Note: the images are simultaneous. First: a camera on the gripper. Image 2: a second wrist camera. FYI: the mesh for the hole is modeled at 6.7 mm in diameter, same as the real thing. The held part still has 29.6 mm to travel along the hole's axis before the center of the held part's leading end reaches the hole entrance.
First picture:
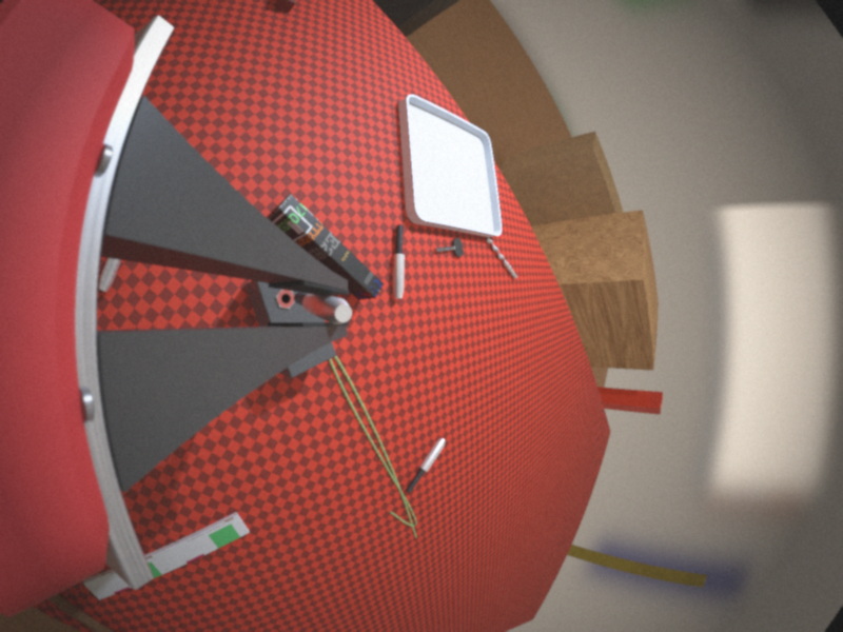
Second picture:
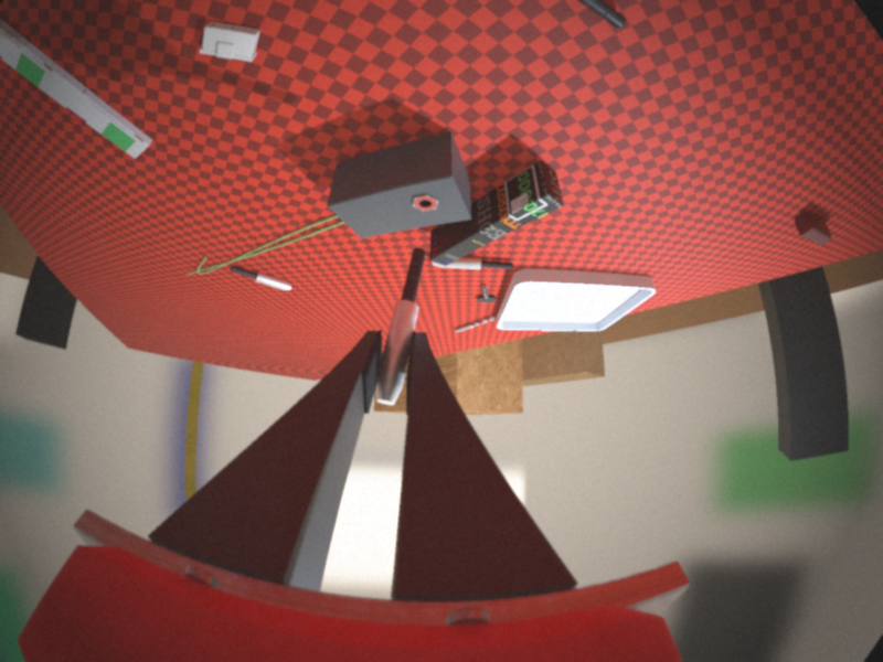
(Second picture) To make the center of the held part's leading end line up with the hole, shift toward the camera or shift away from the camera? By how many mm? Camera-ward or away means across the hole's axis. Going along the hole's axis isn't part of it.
away, 3 mm

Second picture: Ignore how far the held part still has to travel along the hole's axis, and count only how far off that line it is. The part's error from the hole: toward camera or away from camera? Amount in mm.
Toward camera, 3 mm.

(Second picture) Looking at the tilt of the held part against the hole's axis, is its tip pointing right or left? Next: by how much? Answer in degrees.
right, 9°

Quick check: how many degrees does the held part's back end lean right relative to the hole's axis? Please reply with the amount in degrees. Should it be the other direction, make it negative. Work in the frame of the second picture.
-9

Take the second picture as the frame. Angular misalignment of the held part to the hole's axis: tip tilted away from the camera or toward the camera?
away

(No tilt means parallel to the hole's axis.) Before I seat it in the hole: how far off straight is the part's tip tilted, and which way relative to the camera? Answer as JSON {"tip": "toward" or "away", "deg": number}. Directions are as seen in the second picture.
{"tip": "away", "deg": 8}
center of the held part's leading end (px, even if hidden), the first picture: (298, 297)
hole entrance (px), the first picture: (285, 298)
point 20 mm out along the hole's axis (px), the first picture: (297, 296)
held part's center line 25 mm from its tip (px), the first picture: (310, 301)
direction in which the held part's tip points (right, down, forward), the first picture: [-0.54, -0.15, 0.83]
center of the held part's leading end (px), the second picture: (419, 250)
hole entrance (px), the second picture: (425, 203)
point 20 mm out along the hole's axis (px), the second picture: (424, 236)
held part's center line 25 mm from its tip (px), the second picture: (409, 296)
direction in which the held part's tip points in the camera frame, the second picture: [0.17, -0.91, 0.39]
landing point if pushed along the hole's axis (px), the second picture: (422, 200)
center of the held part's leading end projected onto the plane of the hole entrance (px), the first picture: (281, 300)

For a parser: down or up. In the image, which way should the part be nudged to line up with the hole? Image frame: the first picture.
up

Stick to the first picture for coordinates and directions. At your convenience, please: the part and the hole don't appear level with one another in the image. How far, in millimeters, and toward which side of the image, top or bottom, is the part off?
Toward the bottom, 1 mm
